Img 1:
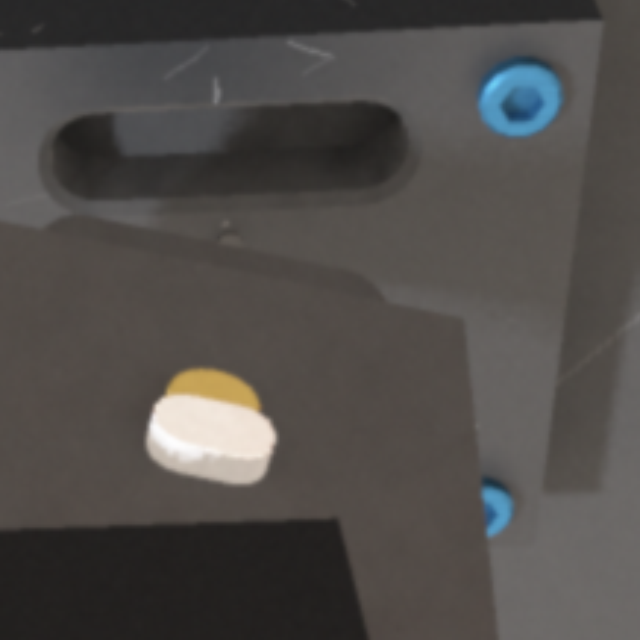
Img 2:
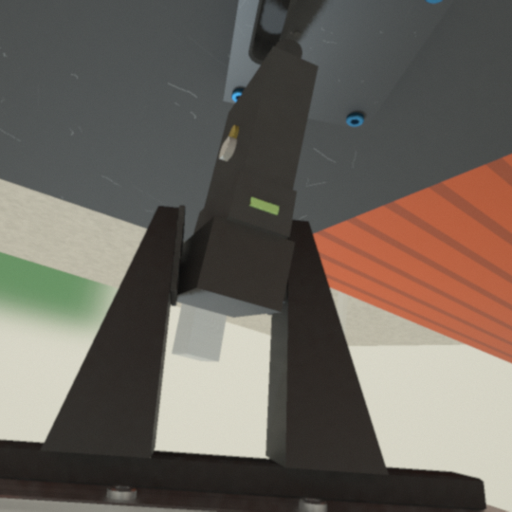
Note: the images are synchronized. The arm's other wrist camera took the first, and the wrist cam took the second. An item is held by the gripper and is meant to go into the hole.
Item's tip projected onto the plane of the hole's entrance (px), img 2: (279, 35)
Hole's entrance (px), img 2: (270, 28)
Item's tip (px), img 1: (207, 281)
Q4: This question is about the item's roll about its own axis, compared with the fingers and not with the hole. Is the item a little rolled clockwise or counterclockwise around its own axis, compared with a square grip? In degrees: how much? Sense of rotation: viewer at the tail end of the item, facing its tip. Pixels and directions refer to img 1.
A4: Clockwise, 13 deg
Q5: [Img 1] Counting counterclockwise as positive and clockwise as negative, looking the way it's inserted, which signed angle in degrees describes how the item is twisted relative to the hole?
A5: -14°
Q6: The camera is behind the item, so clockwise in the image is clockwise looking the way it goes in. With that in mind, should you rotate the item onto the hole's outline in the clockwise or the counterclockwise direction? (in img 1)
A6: Rotate it in the counterclockwise direction.
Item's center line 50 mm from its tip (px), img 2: (233, 238)
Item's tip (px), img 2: (273, 69)
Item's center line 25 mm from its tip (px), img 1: (187, 502)
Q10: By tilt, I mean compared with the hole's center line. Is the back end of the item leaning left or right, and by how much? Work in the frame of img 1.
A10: Left, 5°
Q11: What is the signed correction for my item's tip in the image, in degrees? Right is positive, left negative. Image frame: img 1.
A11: -5°
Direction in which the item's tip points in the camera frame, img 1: [0.13, -0.60, 0.79]
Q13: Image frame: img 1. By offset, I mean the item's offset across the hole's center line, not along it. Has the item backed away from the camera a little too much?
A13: Yes
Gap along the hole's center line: 12 mm
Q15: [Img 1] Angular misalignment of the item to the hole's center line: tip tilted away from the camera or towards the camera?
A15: Away
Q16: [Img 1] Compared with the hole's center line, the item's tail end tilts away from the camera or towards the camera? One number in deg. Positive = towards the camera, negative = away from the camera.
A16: 3
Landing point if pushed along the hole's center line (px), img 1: (202, 191)
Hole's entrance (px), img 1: (228, 158)
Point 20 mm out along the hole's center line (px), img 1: (241, 315)
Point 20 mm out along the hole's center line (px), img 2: (260, 85)
